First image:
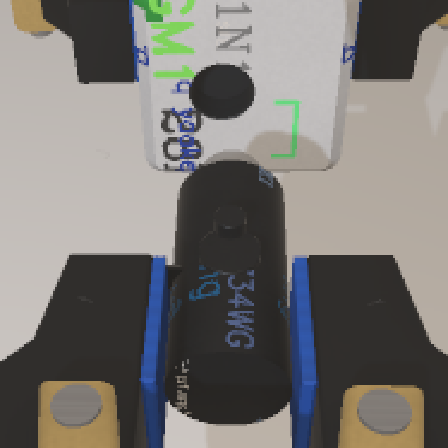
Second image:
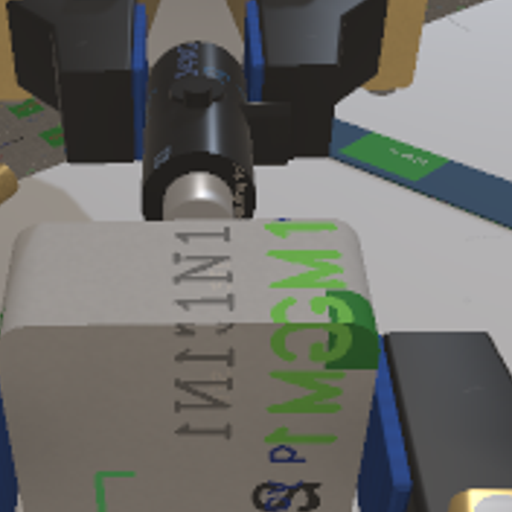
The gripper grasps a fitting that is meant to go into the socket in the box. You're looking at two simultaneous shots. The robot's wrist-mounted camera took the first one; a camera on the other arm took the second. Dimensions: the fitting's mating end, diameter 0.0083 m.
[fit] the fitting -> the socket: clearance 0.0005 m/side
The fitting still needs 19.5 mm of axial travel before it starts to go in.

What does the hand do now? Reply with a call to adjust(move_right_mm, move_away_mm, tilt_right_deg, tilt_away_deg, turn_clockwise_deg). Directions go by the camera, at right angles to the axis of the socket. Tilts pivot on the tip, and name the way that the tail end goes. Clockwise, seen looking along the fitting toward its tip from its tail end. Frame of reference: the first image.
adjust(-1.5, 0.2, 0, -3, 0)
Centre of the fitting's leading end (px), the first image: x=231, y=173
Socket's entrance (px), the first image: x=221, y=92
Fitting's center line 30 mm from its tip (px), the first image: x=228, y=351
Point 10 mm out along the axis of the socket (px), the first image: x=221, y=132
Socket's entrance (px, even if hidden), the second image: x=215, y=344
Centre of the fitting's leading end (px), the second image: x=198, y=228
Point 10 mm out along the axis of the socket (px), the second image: x=213, y=282
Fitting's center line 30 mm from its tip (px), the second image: x=196, y=106
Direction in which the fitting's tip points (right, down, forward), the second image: [-0.05, 0.68, -0.73]
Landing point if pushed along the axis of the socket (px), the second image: x=201, y=342
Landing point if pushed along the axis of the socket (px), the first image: x=232, y=91
